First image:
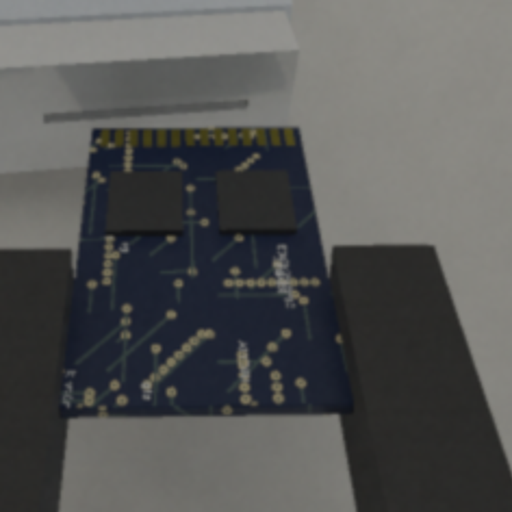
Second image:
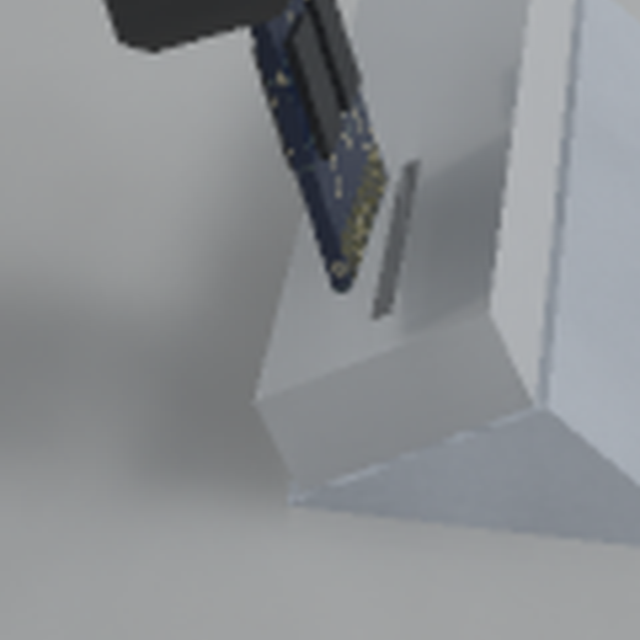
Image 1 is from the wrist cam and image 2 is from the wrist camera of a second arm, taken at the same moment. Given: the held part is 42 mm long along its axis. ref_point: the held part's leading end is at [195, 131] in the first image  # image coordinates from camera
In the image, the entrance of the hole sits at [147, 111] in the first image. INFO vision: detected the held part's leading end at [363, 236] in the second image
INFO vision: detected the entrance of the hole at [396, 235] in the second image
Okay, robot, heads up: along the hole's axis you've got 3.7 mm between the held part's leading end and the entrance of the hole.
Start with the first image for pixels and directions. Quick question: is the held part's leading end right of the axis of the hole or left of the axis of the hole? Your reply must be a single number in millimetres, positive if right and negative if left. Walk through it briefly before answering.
Leading end at [195, 131], hole at [147, 111]
Gap along the axis ≈ 3.7 mm
Pushed straight in, it lands at [191, 111]
Its miss has a component of 43.5 px right
Scale that way ≈ 6.84 px/mm
Offset = 43.5 / 6.84 = 6.4 mm
=> 6.4
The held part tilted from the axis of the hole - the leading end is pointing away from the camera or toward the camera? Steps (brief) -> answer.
Leading end at [195, 131]
30 mm back along its center line: [202, 309]
If it were straight, that would be at [237, 328]
The difference has a component of 21.5 px toward the camera
At about 5.14 px/mm, that's 21.5 / 5.14 = 4.2 mm
Its rear end leans asin(4.2 / 30) = 8° that way, so its leading end points away from the camera
=> away
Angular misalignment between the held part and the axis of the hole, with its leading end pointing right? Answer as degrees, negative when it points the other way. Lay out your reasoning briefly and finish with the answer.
Leading end at [195, 131]
30 mm back along its center line: [202, 309]
If it were straight, that would be at [237, 328]
The difference has a component of 30.6 px left
At about 8.77 px/mm, that's 30.6 / 8.77 = 3.5 mm
Its rear end leans asin(3.5 / 30) = 7° that way, so its leading end points right
=> 7
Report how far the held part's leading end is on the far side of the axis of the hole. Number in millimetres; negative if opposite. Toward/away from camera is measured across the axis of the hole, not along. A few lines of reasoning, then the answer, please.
The first image: leading end at [195, 131], hole at [147, 111]
The second image: leading end at [363, 236], hole at [396, 235]
Let g be the gap along the axis, d the offset away from the first image's camera, and s the offset to the right in the first image
s ≈ 6.4 mm
In the first image it looks 3.8 mm out along the axis: 0.72 g + 0.69 d - 0.02 s = 3.8
In the second image it looks -2.5 mm across the axis (right is positive): -0.99 d - 0.1 s = -2.5
Solving: g = 3.7 mm, d = 1.9 mm
=> 1.9
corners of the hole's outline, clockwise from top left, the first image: [43, 113], [248, 99], [247, 109], [43, 123]
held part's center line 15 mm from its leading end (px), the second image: [309, 66]
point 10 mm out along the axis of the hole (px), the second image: [347, 135]
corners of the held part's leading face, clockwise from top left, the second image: [372, 186], [389, 182], [353, 290], [334, 296]
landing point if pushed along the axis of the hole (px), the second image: [381, 273]
